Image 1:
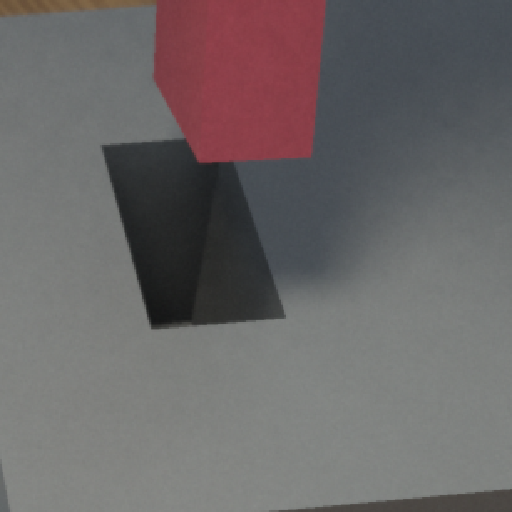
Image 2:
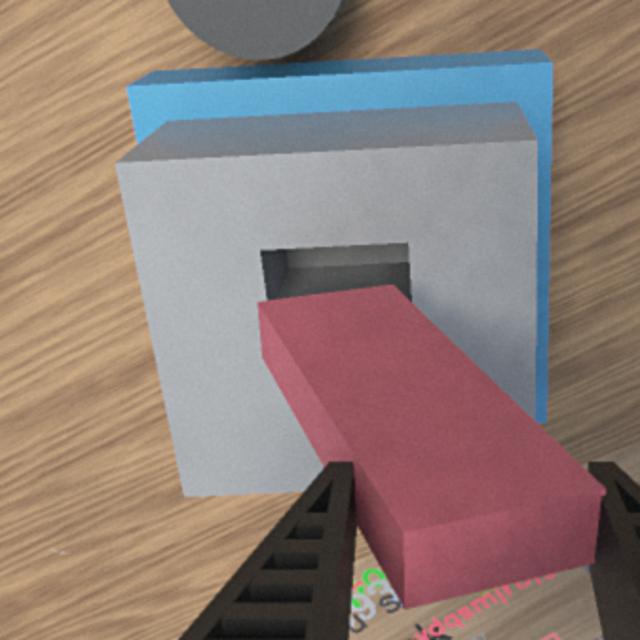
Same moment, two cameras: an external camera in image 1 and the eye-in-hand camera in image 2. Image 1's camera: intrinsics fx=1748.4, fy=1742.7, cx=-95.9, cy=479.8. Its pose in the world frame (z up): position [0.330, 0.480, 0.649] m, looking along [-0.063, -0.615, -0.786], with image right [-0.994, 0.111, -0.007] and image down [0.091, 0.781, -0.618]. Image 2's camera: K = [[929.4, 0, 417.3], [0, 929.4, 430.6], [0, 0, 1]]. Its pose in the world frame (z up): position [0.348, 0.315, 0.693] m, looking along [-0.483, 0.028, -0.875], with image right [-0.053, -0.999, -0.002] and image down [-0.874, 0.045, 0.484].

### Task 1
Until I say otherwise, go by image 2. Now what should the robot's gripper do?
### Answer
Swing the gripped part's back end 20° left and 6° to the far side, pivoting on its leading end. Twist it 3° counterclockwise, as seen from its back end. Move the gripped part 2.0 mm to the near side. Then slide it straight in.
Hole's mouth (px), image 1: (189, 227)
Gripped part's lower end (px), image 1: (227, 115)
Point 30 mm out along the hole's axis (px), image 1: (225, 14)
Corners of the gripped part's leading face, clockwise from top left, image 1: (153, 79), (252, 74), (311, 157), (199, 162)
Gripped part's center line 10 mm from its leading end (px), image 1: (233, 24)
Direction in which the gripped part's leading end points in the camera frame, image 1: [0.03, 0.86, 0.51]
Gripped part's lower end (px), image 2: (328, 320)
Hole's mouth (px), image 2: (337, 281)
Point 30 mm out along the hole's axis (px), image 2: (324, 338)
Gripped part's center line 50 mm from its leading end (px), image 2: (419, 437)
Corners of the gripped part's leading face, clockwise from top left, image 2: (257, 302), (392, 284), (393, 338), (262, 357)
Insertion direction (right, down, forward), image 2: [0.00, -0.48, 0.87]
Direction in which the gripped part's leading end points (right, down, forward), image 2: [-0.35, -0.45, 0.82]
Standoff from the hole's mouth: 17.0 mm
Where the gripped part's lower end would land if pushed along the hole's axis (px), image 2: (335, 290)
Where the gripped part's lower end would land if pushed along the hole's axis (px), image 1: (207, 230)
